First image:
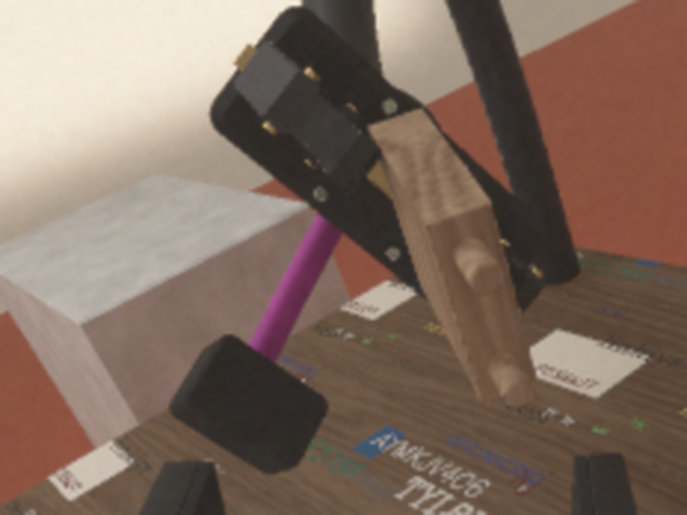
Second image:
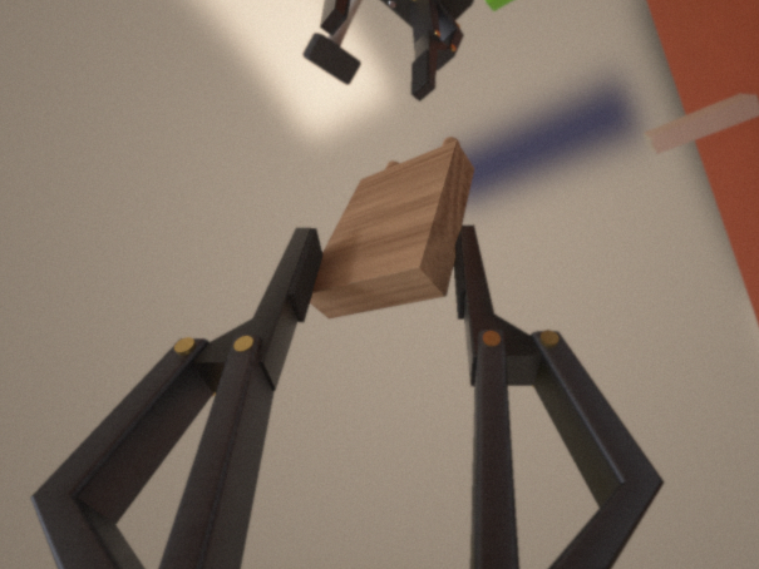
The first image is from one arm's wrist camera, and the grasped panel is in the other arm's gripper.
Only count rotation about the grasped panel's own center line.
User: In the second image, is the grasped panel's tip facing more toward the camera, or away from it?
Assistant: Away
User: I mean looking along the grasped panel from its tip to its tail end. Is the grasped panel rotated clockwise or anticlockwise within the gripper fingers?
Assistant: Clockwise
